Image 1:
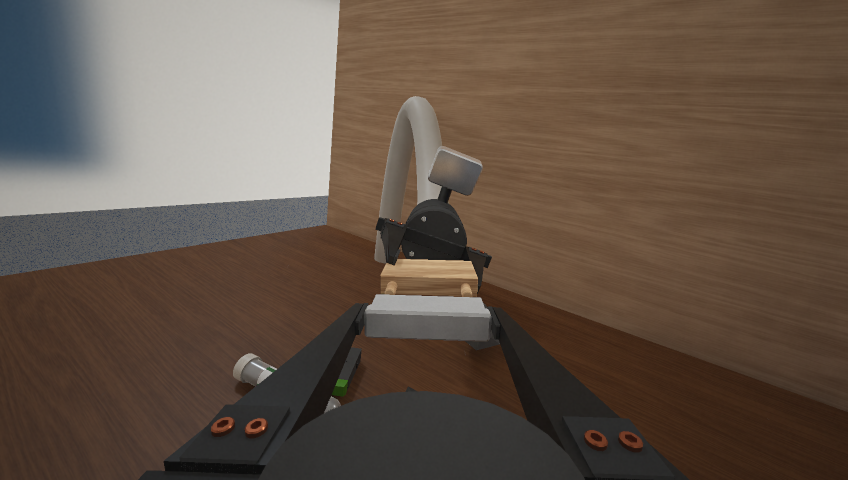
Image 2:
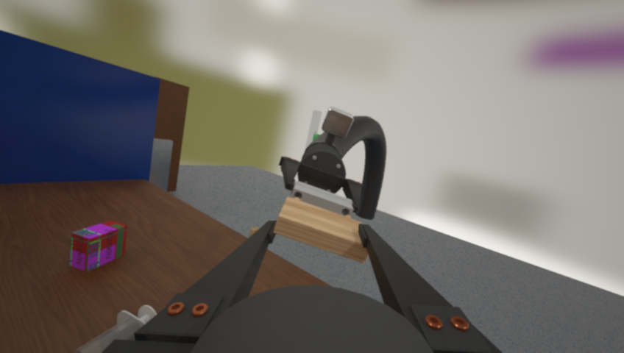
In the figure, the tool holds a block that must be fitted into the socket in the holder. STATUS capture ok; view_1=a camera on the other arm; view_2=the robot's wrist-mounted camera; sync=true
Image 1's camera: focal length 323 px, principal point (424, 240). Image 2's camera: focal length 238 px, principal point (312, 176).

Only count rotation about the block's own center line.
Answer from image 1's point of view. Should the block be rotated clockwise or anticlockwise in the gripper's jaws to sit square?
clockwise
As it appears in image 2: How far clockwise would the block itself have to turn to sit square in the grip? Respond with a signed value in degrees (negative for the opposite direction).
-18
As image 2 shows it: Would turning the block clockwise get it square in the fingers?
no
